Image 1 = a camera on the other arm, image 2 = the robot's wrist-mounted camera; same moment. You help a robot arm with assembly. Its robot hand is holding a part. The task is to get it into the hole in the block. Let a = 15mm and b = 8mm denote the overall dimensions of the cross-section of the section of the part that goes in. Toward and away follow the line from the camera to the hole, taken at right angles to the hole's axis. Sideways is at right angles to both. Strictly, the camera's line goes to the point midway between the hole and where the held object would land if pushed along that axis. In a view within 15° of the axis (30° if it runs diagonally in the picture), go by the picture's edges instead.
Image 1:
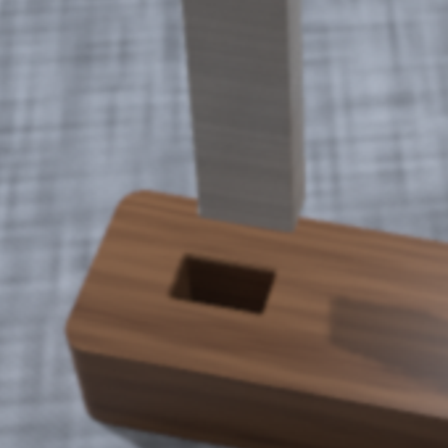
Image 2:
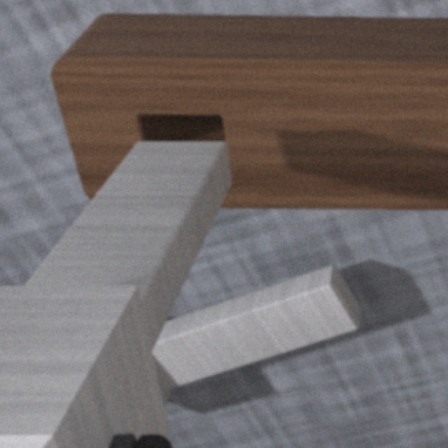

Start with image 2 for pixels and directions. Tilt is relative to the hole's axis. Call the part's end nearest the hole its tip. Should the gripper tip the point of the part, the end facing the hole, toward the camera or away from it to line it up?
Toward the camera
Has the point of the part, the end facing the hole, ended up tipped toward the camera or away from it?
Away from it
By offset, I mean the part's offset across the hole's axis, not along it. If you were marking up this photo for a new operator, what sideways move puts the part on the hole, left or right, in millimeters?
Left, 2 mm
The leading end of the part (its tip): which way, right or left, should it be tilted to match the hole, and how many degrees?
Left, 3°
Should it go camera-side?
No.
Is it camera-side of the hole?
Yes.
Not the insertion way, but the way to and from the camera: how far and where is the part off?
6 mm too close to the camera
